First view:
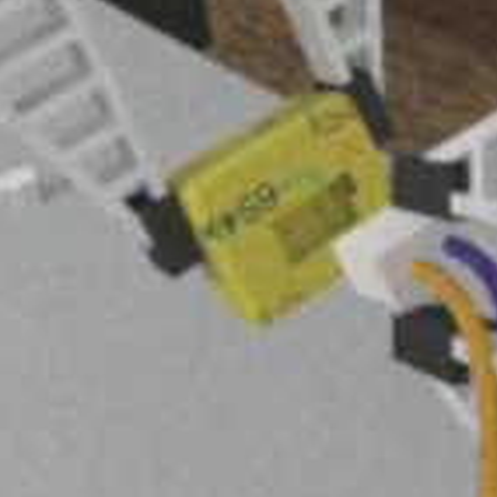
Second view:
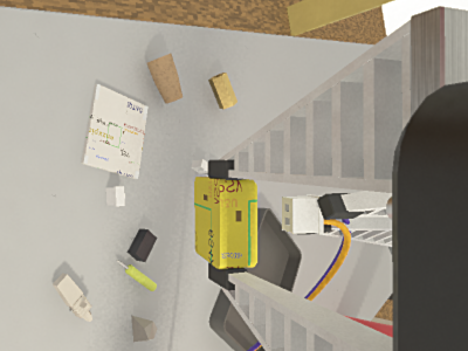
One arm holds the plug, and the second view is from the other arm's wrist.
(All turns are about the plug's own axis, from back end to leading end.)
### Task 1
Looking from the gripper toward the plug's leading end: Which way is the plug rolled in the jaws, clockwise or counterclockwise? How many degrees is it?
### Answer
29 degrees counterclockwise
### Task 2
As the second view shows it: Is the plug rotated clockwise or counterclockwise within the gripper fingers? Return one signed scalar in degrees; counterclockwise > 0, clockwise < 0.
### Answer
-29
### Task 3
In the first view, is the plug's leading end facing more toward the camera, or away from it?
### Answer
Away
